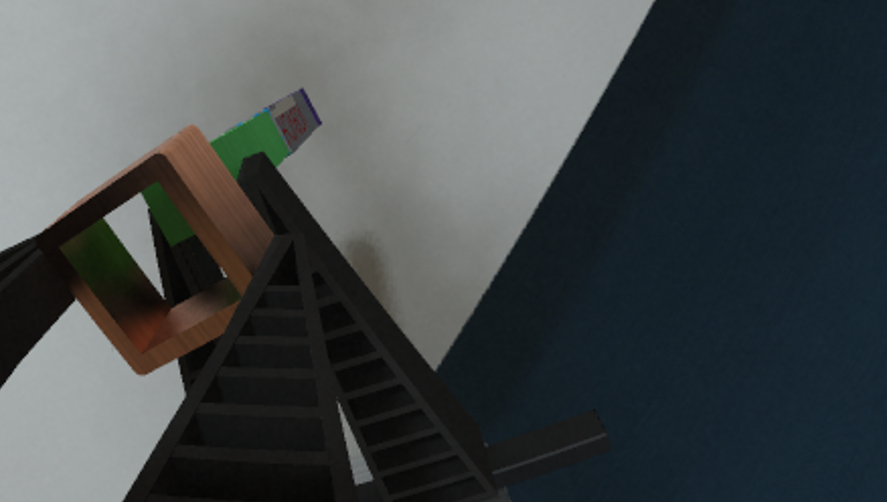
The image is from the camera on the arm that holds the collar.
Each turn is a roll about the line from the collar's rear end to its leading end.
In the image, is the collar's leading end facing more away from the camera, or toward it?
Away
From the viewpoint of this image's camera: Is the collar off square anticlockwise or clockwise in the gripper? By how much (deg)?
30° anticlockwise
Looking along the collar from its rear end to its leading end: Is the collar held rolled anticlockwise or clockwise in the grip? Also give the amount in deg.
30° anticlockwise
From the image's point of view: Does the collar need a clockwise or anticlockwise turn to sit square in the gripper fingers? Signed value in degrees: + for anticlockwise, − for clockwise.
-30
